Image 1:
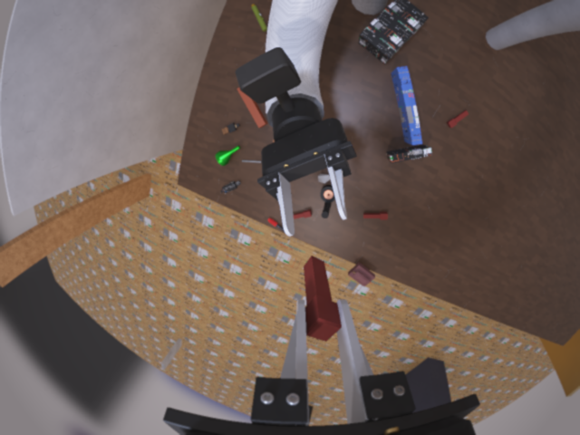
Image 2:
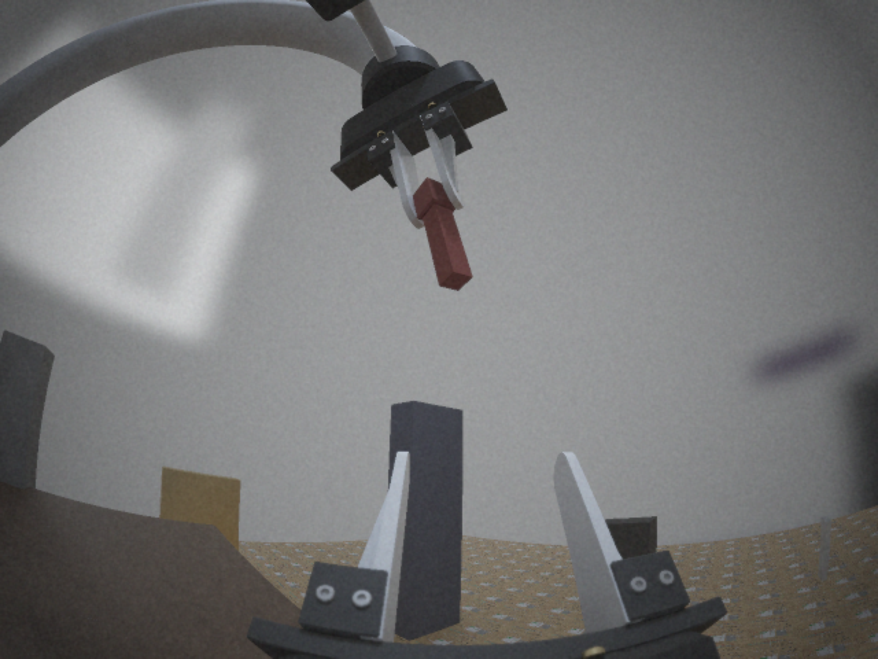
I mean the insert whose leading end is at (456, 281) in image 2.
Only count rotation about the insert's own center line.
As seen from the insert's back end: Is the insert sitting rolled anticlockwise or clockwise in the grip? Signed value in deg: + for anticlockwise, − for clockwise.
-28
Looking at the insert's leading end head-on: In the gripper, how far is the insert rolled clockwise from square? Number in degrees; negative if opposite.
-28
